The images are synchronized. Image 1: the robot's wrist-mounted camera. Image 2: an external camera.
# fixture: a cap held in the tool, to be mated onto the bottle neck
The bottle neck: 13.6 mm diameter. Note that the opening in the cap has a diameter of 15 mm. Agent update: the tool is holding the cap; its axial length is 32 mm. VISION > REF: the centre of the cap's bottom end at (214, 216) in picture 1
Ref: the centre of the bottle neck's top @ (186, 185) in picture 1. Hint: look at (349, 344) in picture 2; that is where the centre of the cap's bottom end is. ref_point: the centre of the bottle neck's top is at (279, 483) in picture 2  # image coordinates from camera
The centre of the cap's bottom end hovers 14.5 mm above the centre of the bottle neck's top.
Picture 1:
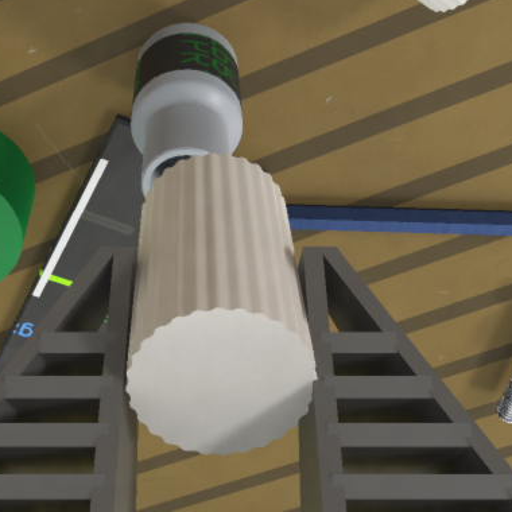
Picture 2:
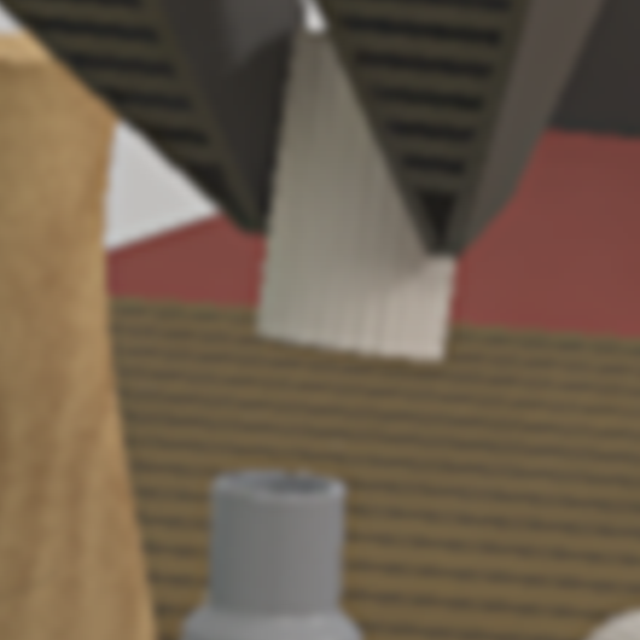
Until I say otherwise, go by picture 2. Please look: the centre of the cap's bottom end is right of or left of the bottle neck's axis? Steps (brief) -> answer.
Leading end at (349, 344), bottle neck at (279, 483)
Gap along the axis ≈ 14.5 mm
Pushed straight on, it lands at (341, 482)
Its miss has a component of 61.8 px right
Scale that way ≈ 9.65 px/mm
Offset = 61.8 / 9.65 = 6.4 mm
=> right

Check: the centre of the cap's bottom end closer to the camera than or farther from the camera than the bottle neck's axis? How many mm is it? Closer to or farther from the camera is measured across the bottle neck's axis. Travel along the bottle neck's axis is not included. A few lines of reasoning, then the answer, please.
Picture 2: leading end at (349, 344), bottle neck at (279, 483)
Picture 1: leading end at (214, 216), bottle neck at (186, 185)
Let g be the gap along the axis, d the offset away from picture 2's camera, and s the offset to the right in picture 2
s ≈ 6.4 mm
In picture 2 it looks 14.8 mm out along the axis: 0.98 g + 0.18 d = 14.8
In picture 1 it looks 4.1 mm out along the axis: 0.61 g - 0.66 d - 0.45 s = 4.1
Solving: g = 14.6 mm, d = 2.9 mm
=> 2.9 mm farther

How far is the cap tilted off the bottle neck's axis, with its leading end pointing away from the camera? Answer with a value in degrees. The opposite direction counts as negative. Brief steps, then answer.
If it were straight, the cap would be seen about 81° from end-on
It's seen about 87° from end-on
Its tail end leans 87 - 81 = 6° farther from the camera, so its leading end points closer to the camera
=> -6

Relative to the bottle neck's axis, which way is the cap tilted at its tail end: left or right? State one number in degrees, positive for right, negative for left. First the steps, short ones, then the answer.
Leading end at (349, 344)
10 mm back along its center line: (361, 248)
If it were straight, that would be at (354, 248)
The difference has a component of 7.1 px right
At about 9.7 px/mm, that's 7.1 / 9.7 = 0.7 mm
Its tail end leans asin(0.7 / 10) = 4° that way, so its leading end points left
=> 4
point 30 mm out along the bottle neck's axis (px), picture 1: (184, 335)
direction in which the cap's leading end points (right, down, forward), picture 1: [-0.03, -0.44, 0.90]
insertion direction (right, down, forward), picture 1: [-0.02, -0.55, 0.83]
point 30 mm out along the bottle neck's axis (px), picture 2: (295, 195)
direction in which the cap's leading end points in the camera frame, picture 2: [-0.13, 0.98, 0.13]
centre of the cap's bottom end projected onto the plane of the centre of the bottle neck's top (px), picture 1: (212, 153)
